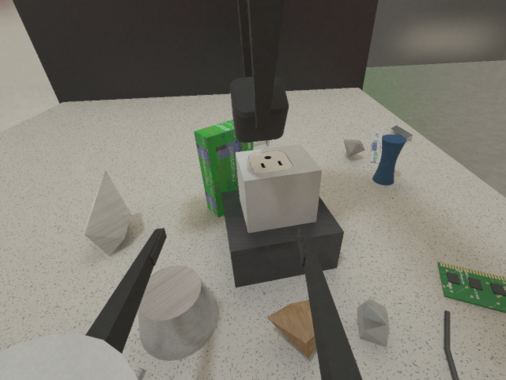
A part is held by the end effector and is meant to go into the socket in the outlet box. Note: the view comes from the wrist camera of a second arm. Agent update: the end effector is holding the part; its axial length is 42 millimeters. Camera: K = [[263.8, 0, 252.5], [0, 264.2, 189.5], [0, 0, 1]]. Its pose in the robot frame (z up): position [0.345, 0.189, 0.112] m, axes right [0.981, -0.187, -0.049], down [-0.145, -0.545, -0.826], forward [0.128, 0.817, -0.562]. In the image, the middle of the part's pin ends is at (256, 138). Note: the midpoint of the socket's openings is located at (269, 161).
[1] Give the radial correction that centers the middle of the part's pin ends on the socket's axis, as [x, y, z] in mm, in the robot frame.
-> [9.0, 0.0, 0.0]
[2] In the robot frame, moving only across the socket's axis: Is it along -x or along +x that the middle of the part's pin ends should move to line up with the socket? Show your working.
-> Move right ≈ 8.8 mm, along [0.98, -0.21, 0.00]
Move to the far side ≈ 1.9 mm, along [0.21, 0.98, 0.00]
x: 8.8 × 0.98 + 1.9 × 0.21 = 9.0 mm
=> +x
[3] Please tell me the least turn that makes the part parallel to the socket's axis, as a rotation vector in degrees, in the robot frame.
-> [-32, 2, 0]
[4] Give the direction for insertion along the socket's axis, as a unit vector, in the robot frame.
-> [0.00, 0.00, -1.00]
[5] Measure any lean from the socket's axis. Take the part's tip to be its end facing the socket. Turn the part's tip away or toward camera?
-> toward
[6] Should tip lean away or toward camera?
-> toward
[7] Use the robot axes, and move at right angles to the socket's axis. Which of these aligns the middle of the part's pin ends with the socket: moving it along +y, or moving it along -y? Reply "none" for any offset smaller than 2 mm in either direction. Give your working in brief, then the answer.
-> Move right ≈ 8.8 mm, along [0.98, -0.21, 0.00]
Move to the far side ≈ 1.9 mm, along [0.21, 0.98, 0.00]
y: 8.8 × -0.21 + 1.9 × 0.98 = 0.0 mm
=> none
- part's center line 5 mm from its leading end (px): (257, 133)
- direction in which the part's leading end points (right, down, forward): [-0.02, 0.41, 0.91]
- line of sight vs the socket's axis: 62°
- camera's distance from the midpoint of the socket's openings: 19.8 cm
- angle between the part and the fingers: 32°
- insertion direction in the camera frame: [0.05, 0.83, 0.56]
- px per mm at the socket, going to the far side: 0.6
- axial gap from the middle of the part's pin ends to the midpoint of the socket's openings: 19.4 mm
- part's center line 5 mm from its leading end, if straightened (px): (256, 131)
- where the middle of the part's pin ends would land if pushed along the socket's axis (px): (257, 162)
